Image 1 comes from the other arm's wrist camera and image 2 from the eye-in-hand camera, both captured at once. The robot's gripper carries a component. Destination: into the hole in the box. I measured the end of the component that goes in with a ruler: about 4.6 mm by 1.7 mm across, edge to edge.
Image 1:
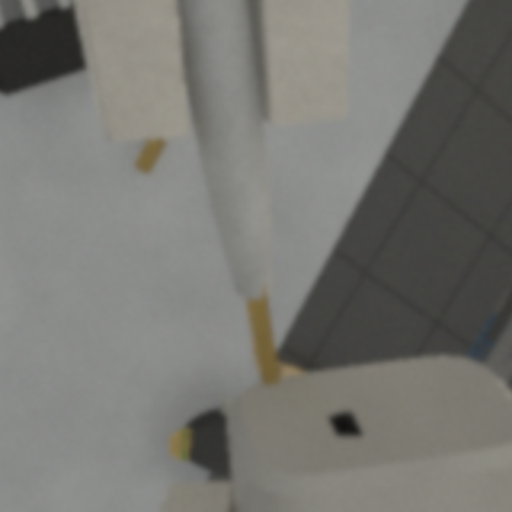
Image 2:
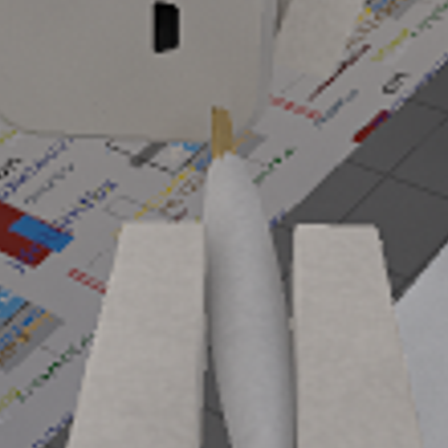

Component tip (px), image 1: [267, 373]
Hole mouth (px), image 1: [344, 424]
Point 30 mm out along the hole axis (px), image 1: [330, 97]
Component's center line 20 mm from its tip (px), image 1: [237, 182]
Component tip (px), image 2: [220, 127]
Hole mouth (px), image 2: [166, 27]
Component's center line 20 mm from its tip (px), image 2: [235, 235]
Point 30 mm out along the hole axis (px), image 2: [144, 220]
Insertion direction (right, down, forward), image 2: [0.01, -0.54, 0.84]
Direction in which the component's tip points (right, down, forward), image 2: [-0.08, -0.44, 0.89]
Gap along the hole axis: 0.0016 m
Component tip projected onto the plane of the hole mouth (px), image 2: [220, 118]
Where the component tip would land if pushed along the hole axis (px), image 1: [268, 389]
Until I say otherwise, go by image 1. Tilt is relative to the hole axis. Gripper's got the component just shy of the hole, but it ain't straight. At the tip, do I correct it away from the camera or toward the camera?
Toward
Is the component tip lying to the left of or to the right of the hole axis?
Left
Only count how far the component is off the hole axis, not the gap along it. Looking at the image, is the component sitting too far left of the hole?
Yes
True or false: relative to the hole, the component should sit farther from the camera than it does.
False
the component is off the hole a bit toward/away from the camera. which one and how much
away, 8.4 mm
